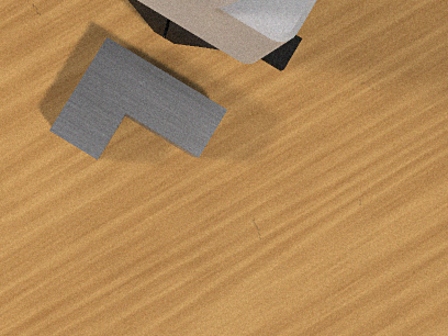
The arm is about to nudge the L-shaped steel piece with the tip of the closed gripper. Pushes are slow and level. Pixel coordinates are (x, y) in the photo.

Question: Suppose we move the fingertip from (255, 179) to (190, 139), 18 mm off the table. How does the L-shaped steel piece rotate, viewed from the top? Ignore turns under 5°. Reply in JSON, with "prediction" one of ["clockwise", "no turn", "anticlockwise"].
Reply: {"prediction": "no turn"}
